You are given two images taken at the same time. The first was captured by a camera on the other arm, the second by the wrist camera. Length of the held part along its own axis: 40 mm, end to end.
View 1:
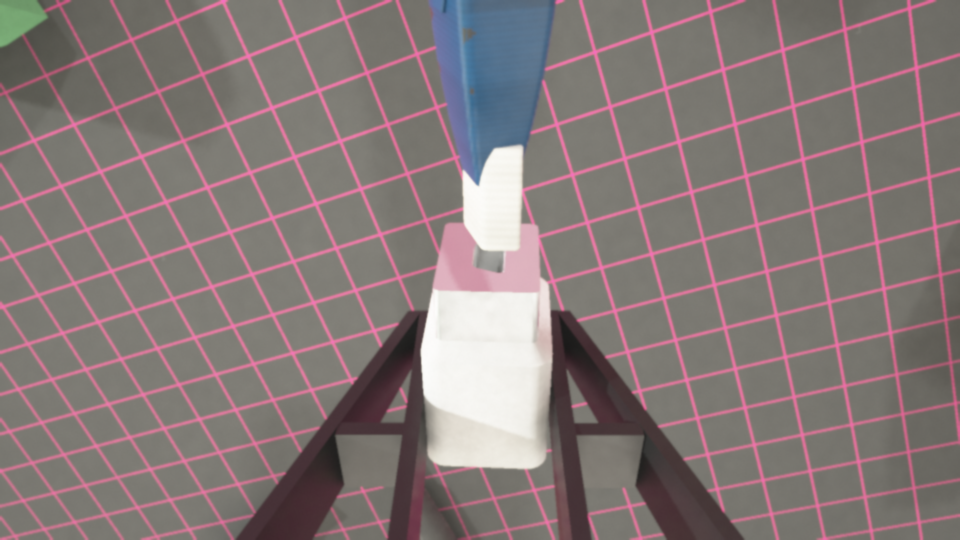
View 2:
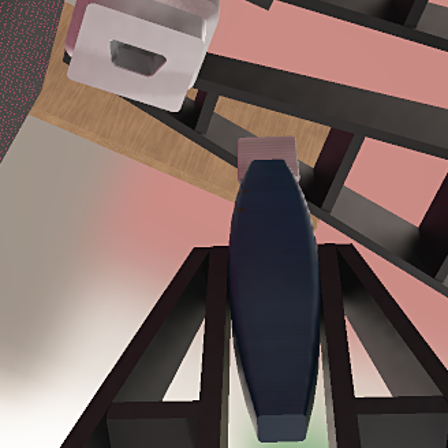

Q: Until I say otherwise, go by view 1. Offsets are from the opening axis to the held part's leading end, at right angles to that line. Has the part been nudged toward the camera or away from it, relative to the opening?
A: Toward it

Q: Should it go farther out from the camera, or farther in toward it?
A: Farther out from the camera, 16 mm.

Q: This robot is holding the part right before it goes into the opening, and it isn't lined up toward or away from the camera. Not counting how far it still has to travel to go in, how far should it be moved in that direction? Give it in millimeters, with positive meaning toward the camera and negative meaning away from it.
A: -16 mm

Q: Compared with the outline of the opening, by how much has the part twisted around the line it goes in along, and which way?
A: Anticlockwise, 22°.

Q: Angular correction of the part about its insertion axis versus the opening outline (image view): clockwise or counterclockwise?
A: clockwise
